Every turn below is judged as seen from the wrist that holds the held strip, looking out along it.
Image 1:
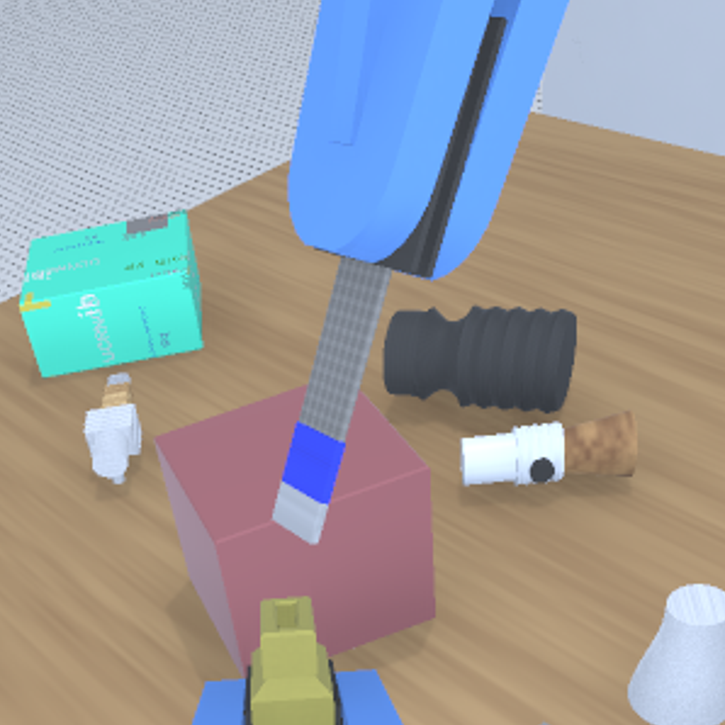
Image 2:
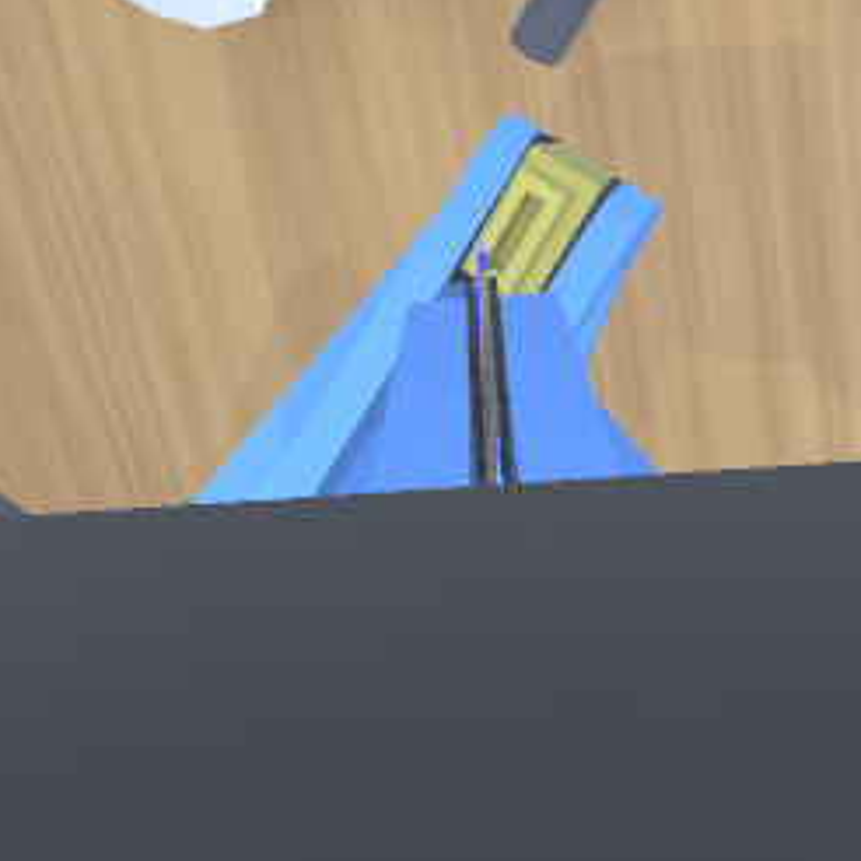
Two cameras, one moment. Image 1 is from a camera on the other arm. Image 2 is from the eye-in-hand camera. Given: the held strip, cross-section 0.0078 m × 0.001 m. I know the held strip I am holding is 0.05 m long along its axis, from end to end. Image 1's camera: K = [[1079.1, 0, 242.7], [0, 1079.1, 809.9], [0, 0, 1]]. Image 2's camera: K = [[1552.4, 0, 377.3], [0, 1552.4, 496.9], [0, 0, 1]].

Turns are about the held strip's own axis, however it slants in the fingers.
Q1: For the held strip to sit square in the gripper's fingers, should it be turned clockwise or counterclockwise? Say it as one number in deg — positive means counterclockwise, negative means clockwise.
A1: 4
